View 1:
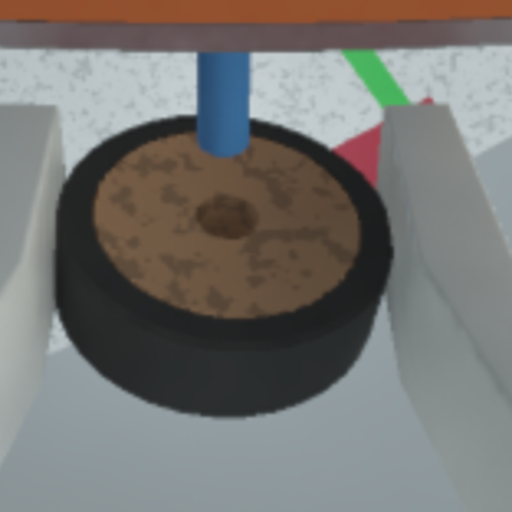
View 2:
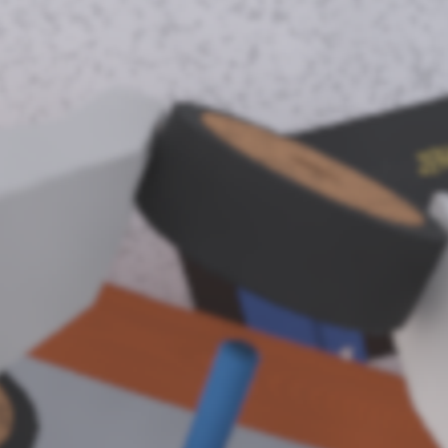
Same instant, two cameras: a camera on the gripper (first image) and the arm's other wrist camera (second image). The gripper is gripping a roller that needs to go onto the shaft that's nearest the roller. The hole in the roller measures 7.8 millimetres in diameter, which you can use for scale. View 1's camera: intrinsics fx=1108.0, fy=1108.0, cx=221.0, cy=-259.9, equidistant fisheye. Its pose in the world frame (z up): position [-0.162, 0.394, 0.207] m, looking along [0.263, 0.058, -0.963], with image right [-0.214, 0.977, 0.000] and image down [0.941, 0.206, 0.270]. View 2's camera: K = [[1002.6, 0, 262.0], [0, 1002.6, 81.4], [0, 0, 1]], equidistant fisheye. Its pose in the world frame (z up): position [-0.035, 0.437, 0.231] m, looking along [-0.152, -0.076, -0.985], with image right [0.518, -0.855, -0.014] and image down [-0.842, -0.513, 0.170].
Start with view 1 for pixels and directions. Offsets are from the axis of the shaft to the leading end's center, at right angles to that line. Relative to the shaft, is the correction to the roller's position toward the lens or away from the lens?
Toward the lens

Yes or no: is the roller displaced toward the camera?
No

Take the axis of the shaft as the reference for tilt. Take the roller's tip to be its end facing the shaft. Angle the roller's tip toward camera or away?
away

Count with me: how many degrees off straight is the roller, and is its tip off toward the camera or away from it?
5 degrees, toward the camera.

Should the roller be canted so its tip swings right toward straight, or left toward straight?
Left

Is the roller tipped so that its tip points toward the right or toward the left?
Its tip points toward the right.
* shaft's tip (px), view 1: (223, 146)
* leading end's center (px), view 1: (227, 216)
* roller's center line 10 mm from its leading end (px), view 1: (218, 270)
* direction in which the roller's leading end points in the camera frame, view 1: [0.11, -0.93, -0.35]
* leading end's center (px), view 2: (268, 259)
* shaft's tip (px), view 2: (242, 346)
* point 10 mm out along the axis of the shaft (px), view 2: (266, 282)
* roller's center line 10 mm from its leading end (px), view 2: (300, 193)
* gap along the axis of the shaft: 13 mm
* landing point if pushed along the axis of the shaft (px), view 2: (239, 338)
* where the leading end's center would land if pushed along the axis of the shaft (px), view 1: (228, 134)

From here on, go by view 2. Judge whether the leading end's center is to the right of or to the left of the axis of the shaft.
left

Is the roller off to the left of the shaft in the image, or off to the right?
It's off to the left.
